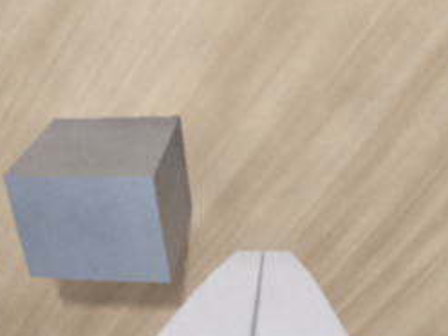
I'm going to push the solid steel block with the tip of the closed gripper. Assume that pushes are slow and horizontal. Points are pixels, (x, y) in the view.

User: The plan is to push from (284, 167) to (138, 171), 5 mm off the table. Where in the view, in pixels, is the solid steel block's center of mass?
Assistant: (106, 195)

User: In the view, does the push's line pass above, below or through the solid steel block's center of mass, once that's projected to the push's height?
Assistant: Through it

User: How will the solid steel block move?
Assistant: It slides along with almost no turn.
